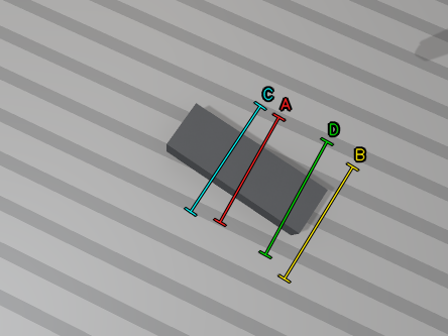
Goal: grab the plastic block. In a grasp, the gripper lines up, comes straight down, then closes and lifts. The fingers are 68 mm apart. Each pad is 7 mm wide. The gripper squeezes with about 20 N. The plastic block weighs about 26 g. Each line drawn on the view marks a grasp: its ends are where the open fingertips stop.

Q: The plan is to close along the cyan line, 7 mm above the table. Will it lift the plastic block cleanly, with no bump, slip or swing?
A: Yes
